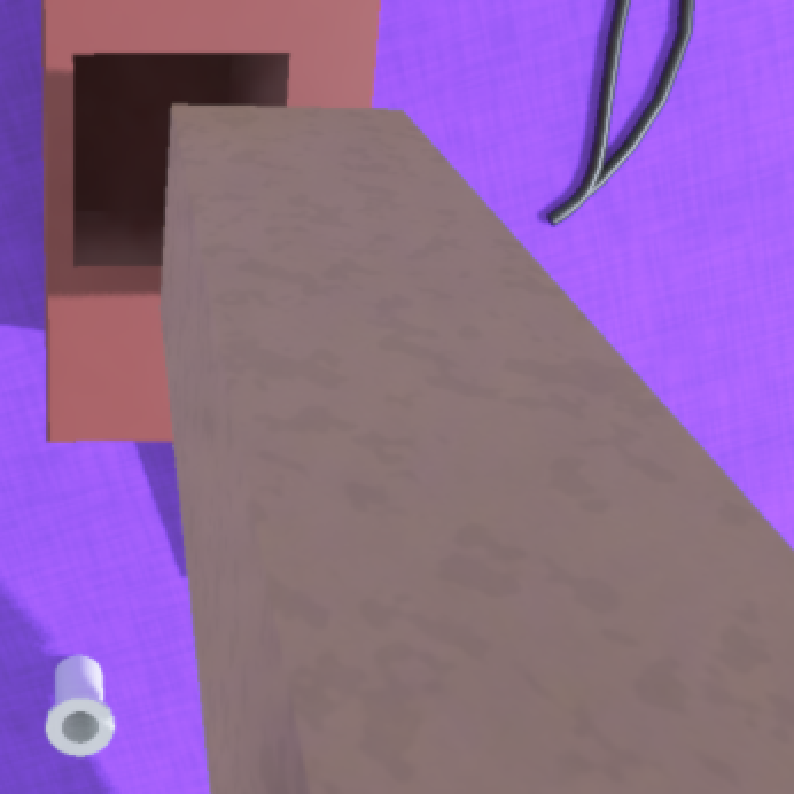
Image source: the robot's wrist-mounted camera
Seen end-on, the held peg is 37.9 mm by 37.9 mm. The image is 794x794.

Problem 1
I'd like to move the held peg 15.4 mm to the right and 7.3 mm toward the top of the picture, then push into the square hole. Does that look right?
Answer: Not yet. That move goes the wrong way. Swing the held peg's tail end 3 deg to the right and 12 deg toward the top of the picture, pivoting on its leading end. Shift the held peg 15.4 mm to the left and 7.3 mm toward the top of the picture. Then slide it straight in.

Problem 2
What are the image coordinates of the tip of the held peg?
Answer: (274, 214)

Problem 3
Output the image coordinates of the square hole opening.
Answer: (178, 162)

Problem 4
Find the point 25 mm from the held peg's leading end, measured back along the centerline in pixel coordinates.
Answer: (298, 276)

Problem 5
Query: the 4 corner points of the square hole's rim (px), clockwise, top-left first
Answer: (72, 53), (290, 52), (277, 265), (73, 266)

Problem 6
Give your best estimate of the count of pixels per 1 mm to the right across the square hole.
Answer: 5.4

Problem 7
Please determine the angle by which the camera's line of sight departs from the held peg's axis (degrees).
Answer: 24 deg

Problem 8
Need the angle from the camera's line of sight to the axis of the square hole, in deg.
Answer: 10 deg

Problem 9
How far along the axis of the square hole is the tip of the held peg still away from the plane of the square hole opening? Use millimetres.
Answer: Can't tell exactly when looking along the axis: probably 3 to 23 mm. A look from the side would settle it.

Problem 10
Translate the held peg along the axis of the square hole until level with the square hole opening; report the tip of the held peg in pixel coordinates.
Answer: (260, 202)
